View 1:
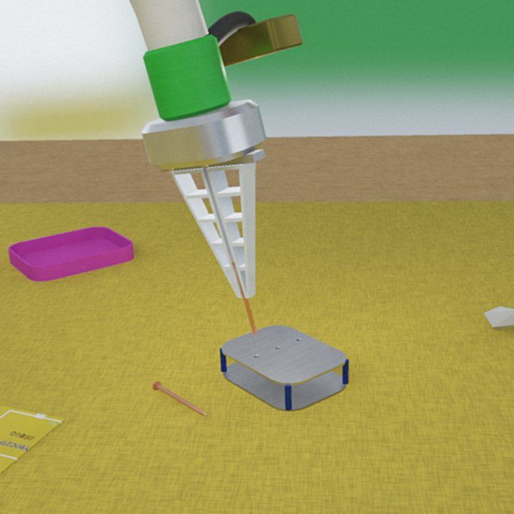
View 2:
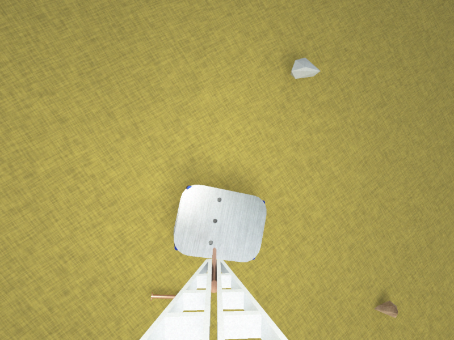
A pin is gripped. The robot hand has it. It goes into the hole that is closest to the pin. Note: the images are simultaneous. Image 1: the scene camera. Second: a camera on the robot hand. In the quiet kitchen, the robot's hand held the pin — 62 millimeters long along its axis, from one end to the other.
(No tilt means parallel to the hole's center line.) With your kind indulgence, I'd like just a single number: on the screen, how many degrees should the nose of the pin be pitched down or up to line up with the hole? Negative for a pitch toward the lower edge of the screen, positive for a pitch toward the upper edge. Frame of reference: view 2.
-5°
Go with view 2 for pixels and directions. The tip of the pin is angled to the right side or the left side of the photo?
It is angled to the right side.
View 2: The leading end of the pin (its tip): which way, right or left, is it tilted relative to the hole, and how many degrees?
Right, 12°
